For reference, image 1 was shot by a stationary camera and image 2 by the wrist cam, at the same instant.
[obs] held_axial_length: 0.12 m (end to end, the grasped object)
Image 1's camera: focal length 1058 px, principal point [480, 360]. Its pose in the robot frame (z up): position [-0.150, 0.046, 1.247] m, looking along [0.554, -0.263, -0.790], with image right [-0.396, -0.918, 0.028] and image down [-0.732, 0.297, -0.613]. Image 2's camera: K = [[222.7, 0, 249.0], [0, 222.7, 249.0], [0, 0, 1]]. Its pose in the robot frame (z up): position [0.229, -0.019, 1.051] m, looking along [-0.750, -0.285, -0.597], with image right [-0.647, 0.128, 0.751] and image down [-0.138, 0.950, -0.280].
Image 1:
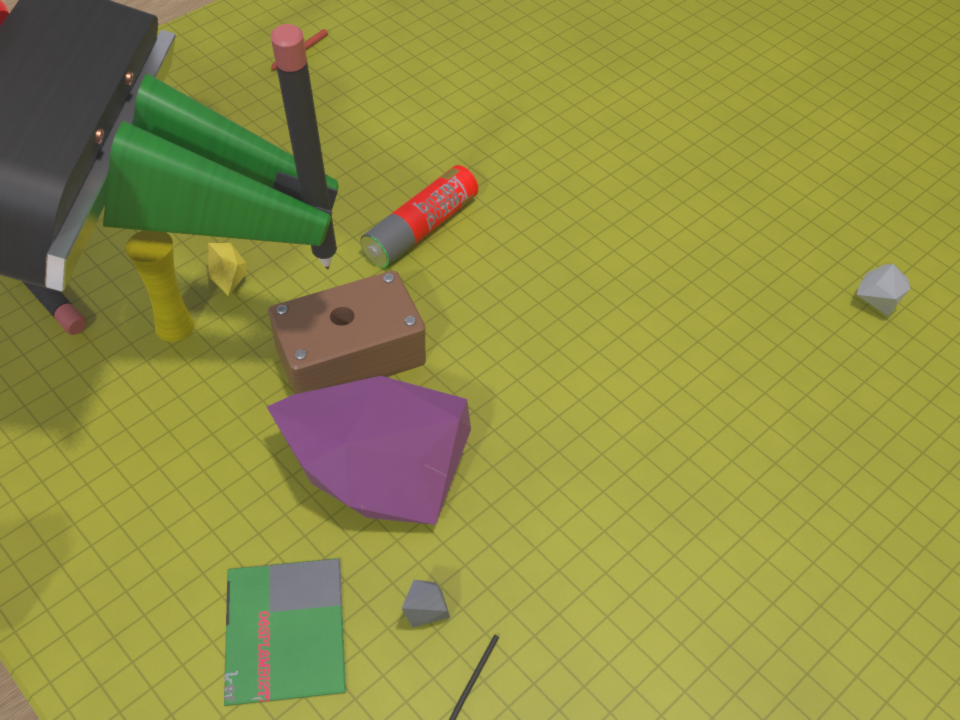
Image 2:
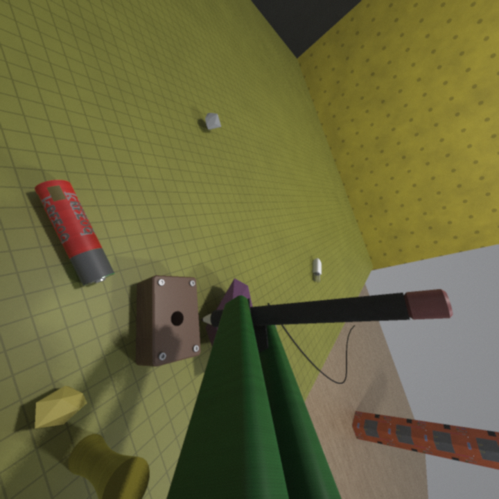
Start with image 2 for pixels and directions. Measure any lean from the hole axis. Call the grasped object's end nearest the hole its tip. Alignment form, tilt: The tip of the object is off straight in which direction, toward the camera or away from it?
The tip is off straight by 5° toward the camera.
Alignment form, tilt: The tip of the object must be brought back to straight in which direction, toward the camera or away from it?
The tip must be brought back 5° away from the camera.
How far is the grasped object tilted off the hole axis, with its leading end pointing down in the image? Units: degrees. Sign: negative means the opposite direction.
-3
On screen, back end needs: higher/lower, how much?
Higher, 3°
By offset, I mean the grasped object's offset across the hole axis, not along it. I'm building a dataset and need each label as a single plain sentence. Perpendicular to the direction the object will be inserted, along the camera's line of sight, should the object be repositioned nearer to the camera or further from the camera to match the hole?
It should be repositioned further from the camera.
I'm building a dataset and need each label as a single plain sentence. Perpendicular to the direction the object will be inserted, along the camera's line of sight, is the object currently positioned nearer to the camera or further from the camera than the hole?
It is positioned nearer to the camera.
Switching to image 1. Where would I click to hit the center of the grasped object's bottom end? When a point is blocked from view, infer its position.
[327, 268]
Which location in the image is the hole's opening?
[342, 316]
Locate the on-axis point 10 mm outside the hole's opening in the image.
[340, 300]
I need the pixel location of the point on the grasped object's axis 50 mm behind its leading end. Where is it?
[313, 186]
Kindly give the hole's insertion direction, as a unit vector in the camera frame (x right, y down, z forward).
[-0.03, 0.61, 0.79]
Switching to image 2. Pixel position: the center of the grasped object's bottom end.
[201, 319]
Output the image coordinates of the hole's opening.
[177, 318]
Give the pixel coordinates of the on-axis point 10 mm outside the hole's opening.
[185, 317]
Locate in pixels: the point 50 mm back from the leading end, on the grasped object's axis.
[269, 315]
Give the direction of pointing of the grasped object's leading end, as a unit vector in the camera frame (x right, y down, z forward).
[-0.82, 0.22, 0.54]
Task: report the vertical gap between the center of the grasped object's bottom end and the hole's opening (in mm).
29.4 mm
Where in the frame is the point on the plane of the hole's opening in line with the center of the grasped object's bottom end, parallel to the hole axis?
[175, 323]
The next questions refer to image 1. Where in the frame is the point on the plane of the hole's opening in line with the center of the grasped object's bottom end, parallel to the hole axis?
[333, 315]
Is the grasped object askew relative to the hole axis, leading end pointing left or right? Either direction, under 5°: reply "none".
none
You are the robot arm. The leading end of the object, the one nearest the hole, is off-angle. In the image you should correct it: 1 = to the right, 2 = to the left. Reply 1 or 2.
2
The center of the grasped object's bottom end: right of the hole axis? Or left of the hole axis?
left
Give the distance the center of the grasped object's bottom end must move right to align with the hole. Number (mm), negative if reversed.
3.5
